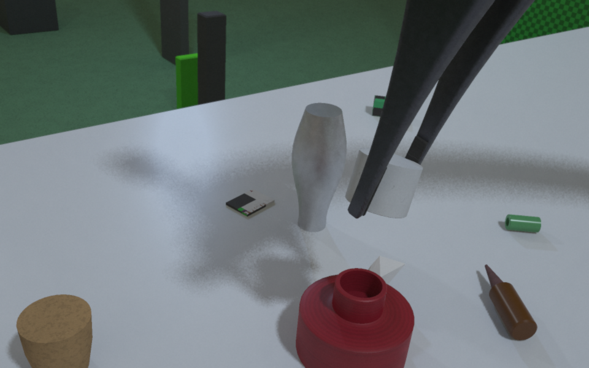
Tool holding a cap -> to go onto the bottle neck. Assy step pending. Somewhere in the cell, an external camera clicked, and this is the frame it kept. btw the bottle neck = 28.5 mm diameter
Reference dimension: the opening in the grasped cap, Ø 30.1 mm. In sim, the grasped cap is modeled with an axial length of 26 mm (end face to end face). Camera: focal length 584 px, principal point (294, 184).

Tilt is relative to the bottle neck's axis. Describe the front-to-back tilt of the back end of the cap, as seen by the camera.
Leaning away from the camera
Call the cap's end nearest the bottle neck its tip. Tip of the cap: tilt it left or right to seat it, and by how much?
Right by 8°
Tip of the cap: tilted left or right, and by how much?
Left by 8°
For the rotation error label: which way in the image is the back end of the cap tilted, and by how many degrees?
Right, 8°
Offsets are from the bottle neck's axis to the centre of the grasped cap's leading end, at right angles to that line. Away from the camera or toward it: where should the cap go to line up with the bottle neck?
Toward it
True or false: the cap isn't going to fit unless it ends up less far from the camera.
True
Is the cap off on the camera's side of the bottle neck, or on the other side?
the other side
